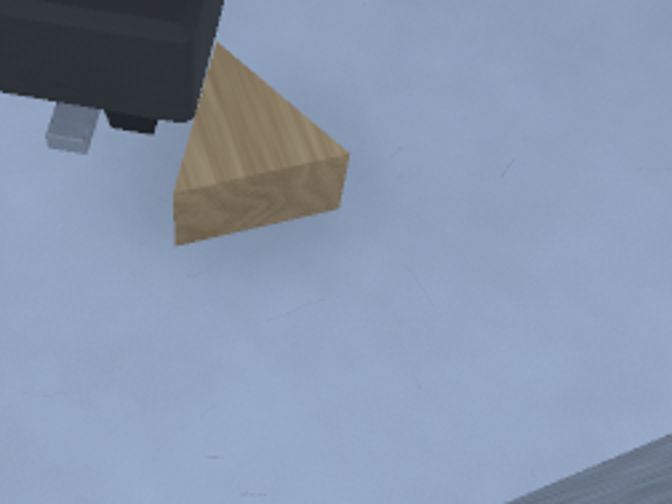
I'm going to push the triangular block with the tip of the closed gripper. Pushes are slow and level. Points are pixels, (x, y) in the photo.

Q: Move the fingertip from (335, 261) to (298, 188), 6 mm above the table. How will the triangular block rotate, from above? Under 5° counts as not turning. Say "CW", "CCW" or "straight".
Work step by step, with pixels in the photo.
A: In the photo, it goes mostly up.
The center of mass is at (244, 156). Projected to the push's height, it's at (243, 173).
The push's line passes right of the center of mass.
Pushing up, right of the center of mass, turns it counterclockwise.
Answer: CCW
